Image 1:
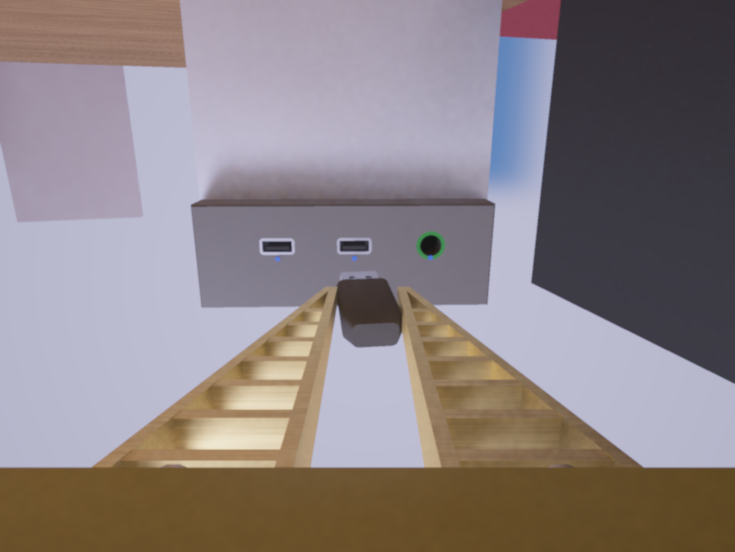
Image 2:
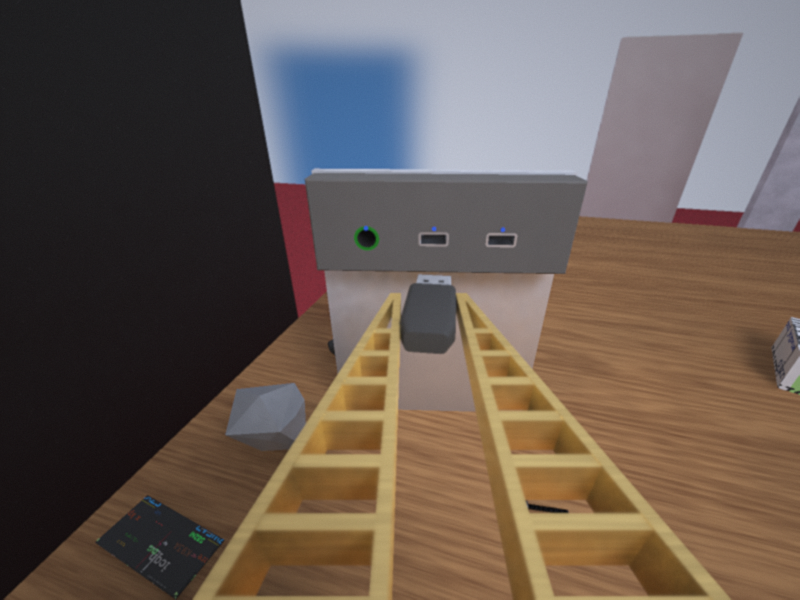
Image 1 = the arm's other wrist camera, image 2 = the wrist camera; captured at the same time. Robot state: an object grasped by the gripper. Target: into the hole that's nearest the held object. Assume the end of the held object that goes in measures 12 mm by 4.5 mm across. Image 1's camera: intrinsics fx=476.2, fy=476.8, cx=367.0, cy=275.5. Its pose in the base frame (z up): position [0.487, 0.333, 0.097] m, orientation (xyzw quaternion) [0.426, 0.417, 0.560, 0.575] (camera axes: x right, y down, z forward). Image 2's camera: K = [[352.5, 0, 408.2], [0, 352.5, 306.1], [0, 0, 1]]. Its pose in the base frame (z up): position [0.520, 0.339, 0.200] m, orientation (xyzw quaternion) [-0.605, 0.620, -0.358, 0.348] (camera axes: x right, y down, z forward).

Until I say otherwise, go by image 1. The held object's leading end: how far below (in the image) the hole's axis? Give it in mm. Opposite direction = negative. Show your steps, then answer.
Tip at [358, 277], hole at [354, 246]
Gap along the axis ≈ 45.3 mm
Pushed straight in, it lands at [356, 246]
Its miss has a component of 0.0 px down in the image
Scale that way ≈ 2.33 px/mm
Offset = 0.0 / 2.33 = 0.0 mm
Final answer: 0.0
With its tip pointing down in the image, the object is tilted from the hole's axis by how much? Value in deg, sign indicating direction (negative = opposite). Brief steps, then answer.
Tip at [358, 277]
30 mm back along its center line: [369, 315]
If it were straight, that would be at [360, 310]
The difference has a component of 5.1 px down in the image
At about 3.49 px/mm, that's 5.1 / 3.49 = 1.5 mm
Its tail end leans asin(1.5 / 30) = 3° that way, so its tip points up in the image
Final answer: -3
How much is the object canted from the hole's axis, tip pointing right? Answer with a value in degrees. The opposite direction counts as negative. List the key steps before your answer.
Tip at [358, 277]
30 mm back along its center line: [369, 315]
If it were straight, that would be at [360, 310]
The difference has a component of 9.5 px right
At about 3.73 px/mm, that's 9.5 / 3.73 = 2.5 mm
Its tail end leans asin(2.5 / 30) = 5° that way, so its tip points left
Final answer: -5
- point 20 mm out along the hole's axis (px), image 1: [354, 258]
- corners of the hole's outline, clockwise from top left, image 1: [339, 240], [369, 240], [369, 251], [339, 251]
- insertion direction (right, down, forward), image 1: [-0.03, -0.29, 0.96]
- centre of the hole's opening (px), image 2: [433, 239]
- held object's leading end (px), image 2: [434, 280]
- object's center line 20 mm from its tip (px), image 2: [430, 305]
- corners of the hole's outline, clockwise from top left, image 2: [420, 234], [446, 234], [446, 244], [420, 244]
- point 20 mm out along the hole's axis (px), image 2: [434, 255]
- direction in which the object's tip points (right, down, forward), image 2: [0.12, -0.45, 0.88]
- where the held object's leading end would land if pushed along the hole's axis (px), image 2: [431, 239]
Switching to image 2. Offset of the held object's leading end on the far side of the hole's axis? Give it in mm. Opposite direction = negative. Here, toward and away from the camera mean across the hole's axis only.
-0.1
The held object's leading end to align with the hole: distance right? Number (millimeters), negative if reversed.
1.0
